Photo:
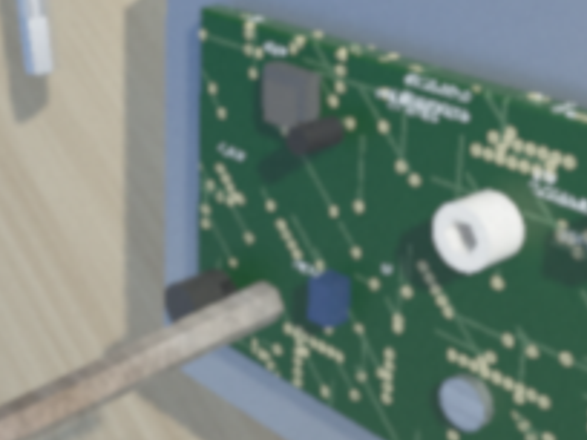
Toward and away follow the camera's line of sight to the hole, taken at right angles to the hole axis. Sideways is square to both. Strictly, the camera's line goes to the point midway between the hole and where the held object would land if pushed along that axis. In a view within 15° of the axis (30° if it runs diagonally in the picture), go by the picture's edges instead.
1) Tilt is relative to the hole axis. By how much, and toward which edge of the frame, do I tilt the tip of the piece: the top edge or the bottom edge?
3° toward the bottom edge
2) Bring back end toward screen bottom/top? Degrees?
Toward screen top, 3°
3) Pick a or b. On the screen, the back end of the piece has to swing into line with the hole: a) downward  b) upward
b
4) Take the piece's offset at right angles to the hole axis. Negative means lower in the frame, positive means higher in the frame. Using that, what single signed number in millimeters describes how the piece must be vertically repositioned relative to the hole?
-1.2 mm
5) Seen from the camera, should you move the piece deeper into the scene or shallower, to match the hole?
Deeper
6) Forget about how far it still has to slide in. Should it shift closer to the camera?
No
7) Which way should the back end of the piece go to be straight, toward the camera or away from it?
Toward the camera, by 3°.
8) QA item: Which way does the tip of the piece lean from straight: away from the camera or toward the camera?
The tip leans 3° toward the camera.
